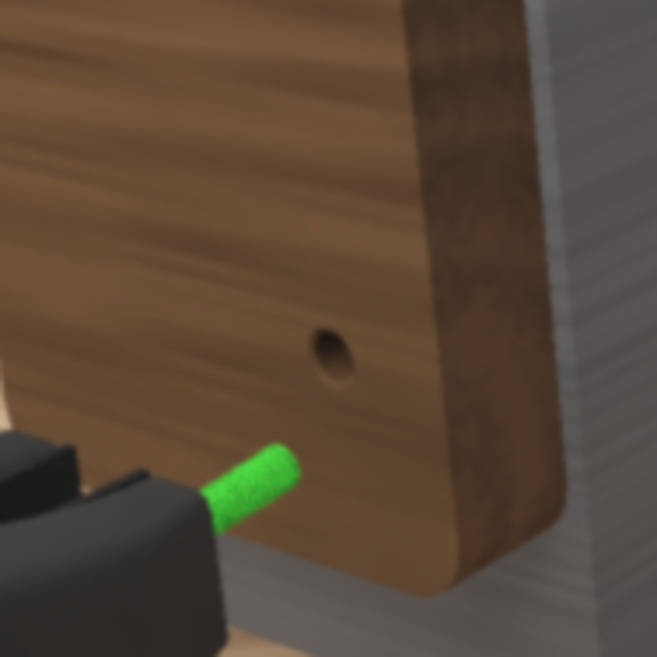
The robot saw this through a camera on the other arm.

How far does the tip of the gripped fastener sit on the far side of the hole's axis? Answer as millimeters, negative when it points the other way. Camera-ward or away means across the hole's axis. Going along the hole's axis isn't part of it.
4.0
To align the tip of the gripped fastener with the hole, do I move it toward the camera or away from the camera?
Toward
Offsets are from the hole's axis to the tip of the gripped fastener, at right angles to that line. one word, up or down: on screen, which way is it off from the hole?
down
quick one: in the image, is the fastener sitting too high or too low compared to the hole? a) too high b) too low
b
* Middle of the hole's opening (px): x=330, y=358
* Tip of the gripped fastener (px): x=284, y=465
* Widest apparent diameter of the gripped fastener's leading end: 47 px
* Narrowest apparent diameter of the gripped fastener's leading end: 27 px
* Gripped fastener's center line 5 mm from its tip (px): x=241, y=491
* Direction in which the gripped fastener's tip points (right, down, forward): [0.58, -0.39, 0.71]
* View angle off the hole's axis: 51 deg
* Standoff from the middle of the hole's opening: 6.4 mm
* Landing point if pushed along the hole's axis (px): x=337, y=437
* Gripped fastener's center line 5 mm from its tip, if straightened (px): x=240, y=487
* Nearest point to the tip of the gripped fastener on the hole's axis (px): x=276, y=385
